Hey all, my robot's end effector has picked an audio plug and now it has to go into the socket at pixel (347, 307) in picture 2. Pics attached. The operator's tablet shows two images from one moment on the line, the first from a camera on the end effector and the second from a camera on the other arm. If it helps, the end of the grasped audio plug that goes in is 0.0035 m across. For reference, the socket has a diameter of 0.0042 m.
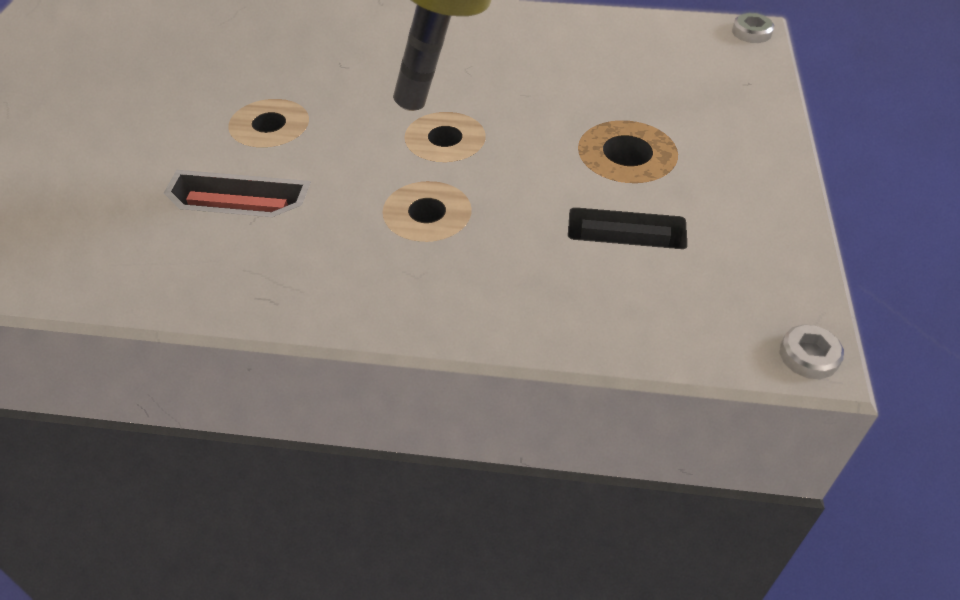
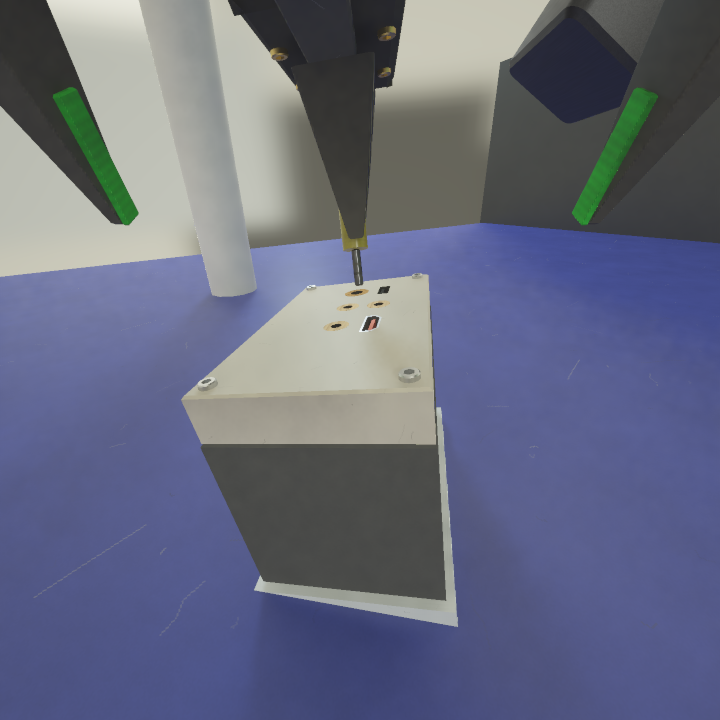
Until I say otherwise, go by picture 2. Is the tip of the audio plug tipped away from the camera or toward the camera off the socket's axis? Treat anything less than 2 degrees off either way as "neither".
Toward

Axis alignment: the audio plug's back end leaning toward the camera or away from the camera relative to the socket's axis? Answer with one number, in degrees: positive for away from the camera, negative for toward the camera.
16

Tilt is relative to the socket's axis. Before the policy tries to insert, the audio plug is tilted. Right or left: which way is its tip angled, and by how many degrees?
Left, 3 degrees

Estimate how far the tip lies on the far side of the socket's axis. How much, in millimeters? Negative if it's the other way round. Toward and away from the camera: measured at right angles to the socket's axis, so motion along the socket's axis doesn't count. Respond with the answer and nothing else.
-4

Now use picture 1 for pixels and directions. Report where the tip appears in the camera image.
(408, 103)

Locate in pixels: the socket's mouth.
(445, 136)

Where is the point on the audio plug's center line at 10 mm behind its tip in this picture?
(430, 21)

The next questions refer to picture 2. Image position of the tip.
(359, 285)

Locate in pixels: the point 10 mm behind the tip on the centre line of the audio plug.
(356, 259)

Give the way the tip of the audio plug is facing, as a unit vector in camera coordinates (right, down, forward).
[0.11, 0.98, 0.19]

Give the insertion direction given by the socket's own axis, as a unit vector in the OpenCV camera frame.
[0.15, 0.88, 0.45]

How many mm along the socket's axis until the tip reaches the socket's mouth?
9 mm

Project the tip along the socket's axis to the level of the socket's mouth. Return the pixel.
(362, 307)

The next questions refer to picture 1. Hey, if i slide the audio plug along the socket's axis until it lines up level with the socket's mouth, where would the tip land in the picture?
(413, 171)
